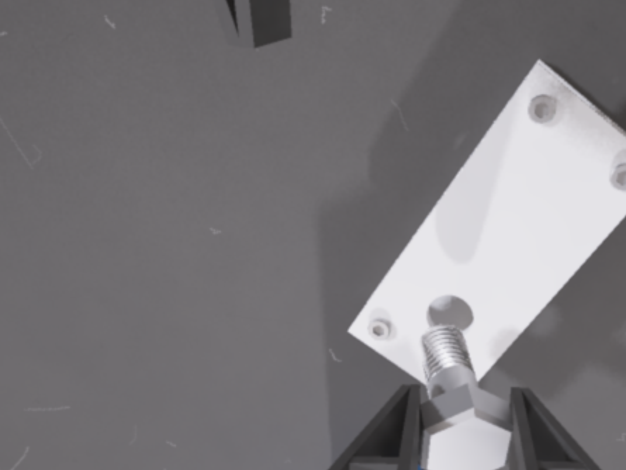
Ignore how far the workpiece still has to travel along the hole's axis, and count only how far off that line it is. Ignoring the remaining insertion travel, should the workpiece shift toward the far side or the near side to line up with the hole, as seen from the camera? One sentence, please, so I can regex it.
It should shift toward the near side.
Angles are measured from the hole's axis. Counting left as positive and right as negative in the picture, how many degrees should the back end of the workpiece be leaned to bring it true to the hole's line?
19°
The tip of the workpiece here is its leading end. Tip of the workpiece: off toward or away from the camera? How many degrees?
Toward, 5°
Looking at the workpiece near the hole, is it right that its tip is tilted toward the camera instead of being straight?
Yes
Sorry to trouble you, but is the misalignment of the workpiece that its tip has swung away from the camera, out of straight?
No
